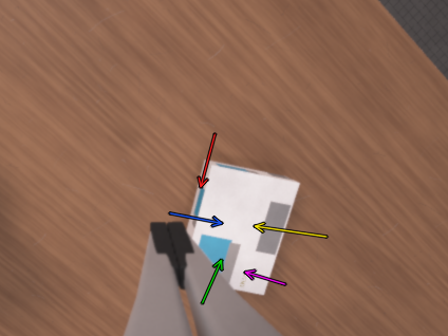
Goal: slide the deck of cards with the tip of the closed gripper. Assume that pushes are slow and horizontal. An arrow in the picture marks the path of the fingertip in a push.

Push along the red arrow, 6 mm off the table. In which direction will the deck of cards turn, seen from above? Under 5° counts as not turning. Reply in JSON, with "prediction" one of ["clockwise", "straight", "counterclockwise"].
{"prediction": "counterclockwise"}
